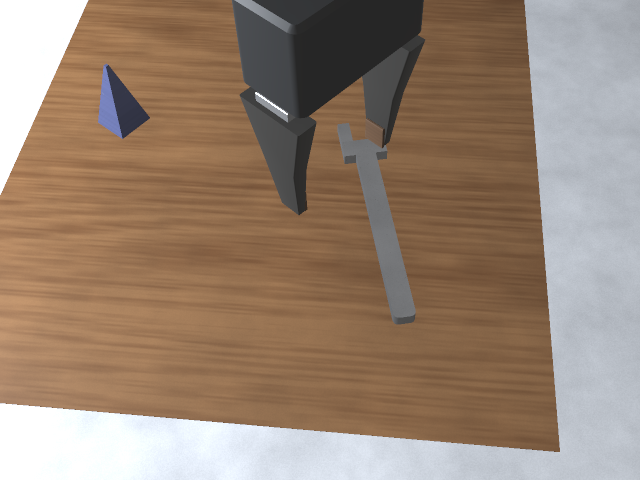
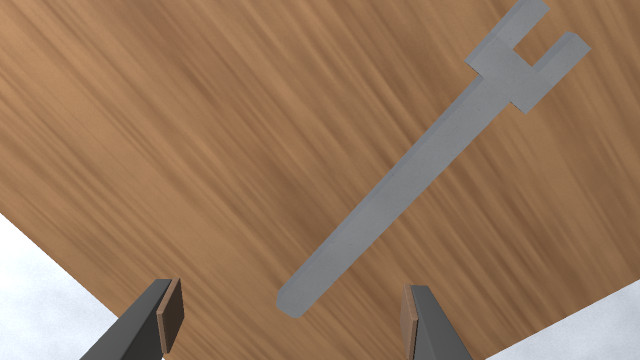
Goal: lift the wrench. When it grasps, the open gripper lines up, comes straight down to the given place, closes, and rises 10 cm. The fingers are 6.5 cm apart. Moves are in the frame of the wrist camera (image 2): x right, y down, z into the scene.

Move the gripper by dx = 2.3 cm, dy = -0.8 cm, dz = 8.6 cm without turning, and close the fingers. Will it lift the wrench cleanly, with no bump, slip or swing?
Yes

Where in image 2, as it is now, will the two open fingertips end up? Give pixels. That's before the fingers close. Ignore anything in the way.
(282, 237) and (420, 241)

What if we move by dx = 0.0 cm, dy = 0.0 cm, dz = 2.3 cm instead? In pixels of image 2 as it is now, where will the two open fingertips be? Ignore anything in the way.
(201, 281) and (390, 285)

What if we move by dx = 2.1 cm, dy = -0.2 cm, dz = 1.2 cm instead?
(258, 282) and (460, 287)

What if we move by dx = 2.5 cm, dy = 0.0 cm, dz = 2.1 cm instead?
(273, 282) and (464, 287)

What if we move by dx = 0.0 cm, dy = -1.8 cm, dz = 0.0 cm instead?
(182, 237) and (401, 242)

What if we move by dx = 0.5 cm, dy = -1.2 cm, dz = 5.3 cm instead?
(232, 235) and (393, 239)

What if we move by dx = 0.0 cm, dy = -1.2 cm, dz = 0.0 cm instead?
(182, 255) and (401, 261)

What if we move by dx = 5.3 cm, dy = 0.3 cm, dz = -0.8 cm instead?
(361, 313) and (594, 319)

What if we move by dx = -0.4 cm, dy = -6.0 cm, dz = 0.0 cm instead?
(168, 97) and (386, 101)
